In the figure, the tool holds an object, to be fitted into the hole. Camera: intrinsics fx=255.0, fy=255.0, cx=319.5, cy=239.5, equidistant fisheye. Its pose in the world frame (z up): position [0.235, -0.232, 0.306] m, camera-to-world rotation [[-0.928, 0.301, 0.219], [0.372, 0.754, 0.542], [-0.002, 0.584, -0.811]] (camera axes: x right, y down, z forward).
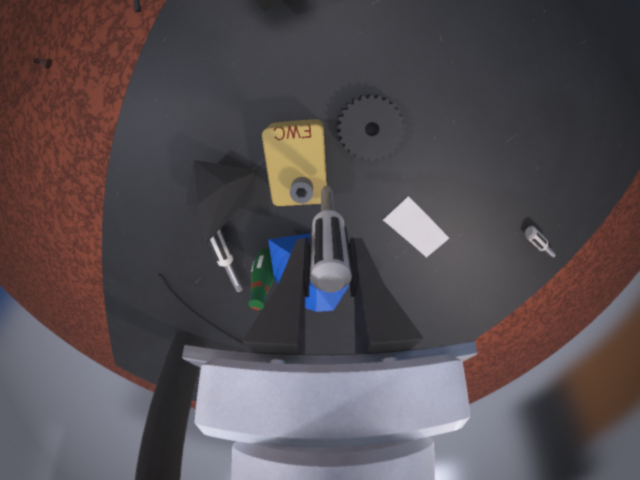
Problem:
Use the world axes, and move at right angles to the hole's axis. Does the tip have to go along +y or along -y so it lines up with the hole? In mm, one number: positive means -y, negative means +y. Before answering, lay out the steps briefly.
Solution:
Move right ≈ -17.3 mm, along [-0.90, 0.43, 0.00]
Move to the far side ≈ 3.9 mm, along [0.43, 0.90, 0.00]
y: -17.3 × 0.43 + 3.9 × 0.9 = -3.9 mm
Answer: 3.9
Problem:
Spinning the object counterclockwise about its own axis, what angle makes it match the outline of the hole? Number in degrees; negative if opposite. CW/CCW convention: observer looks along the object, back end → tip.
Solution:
3
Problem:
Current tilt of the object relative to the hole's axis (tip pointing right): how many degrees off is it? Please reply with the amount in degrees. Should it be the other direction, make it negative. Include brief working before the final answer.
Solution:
Tip at [326, 190]
50 mm back along its center line: [328, 231]
If it were straight, that would be at [328, 231]
The difference has a component of 0.0 px right
At about 1.95 px/mm, that's 0.0 / 1.95 = 0.0 mm
Its back end leans asin(0.0 / 50) = 0° that way
Answer: 0
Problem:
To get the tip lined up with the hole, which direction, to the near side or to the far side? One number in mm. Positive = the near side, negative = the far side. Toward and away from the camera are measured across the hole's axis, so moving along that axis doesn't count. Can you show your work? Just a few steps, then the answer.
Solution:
Tip at [326, 190], hole at [301, 193]
Gap along the axis ≈ 1.7 mm
Pushed straight in, it lands at [326, 189]
Its miss has a component of 5.1 px to the near side
Scale that way ≈ 1.31 px/mm
Offset = 5.1 / 1.31 = 3.9 mm
Answer: -3.9
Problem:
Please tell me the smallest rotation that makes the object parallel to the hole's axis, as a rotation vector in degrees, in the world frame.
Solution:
[0, 0, 0]
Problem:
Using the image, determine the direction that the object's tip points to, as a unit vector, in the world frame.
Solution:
[0.00, 0.00, -1.00]
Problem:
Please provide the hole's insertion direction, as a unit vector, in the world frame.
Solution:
[0.00, 0.00, -1.00]
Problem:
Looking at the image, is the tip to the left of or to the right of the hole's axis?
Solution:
Right
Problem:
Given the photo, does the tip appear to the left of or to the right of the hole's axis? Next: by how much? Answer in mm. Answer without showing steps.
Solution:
Right, 17.3 mm
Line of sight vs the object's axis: 25°
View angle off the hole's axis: 26°
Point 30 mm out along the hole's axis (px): [297, 214]
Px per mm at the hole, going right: 1.4
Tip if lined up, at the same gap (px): [301, 194]
